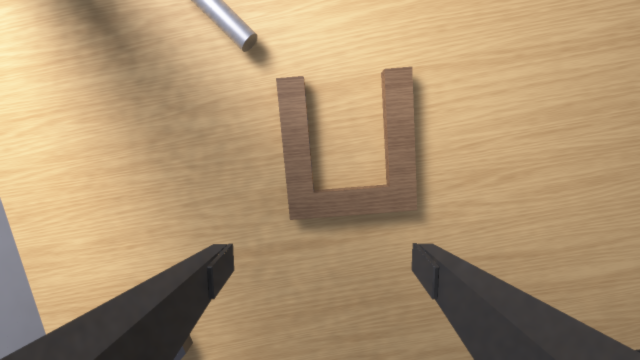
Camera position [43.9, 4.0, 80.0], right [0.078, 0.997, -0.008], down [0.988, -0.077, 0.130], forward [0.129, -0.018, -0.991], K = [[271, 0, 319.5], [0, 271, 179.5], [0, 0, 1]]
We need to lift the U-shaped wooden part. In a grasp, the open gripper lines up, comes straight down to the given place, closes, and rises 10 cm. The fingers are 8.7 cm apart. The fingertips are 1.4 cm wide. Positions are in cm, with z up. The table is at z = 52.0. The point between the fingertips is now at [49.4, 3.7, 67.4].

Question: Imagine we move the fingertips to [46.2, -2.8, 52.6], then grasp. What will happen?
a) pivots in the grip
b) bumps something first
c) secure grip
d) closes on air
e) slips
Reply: b

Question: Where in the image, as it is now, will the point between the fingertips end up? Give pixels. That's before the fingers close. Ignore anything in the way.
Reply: [256, 171]

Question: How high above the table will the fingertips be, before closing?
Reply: 0.6 cm
